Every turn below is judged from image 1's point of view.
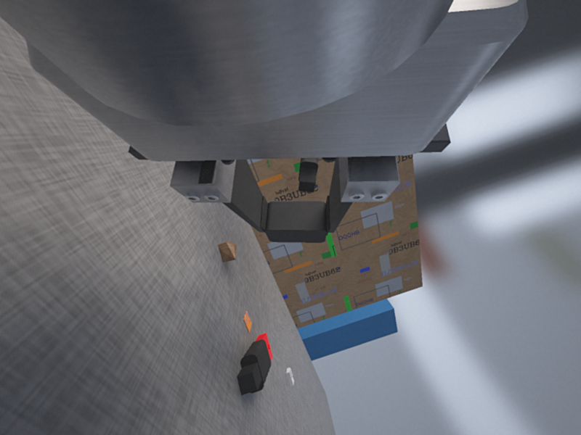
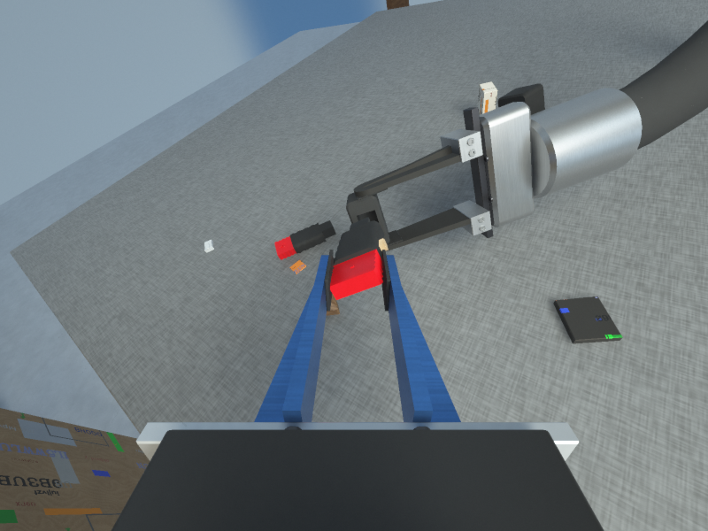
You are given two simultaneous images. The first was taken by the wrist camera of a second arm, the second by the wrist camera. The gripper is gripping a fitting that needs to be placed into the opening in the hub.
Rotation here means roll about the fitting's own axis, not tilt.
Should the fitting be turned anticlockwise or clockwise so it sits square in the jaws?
Anticlockwise
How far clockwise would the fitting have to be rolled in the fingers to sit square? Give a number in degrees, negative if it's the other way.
-25
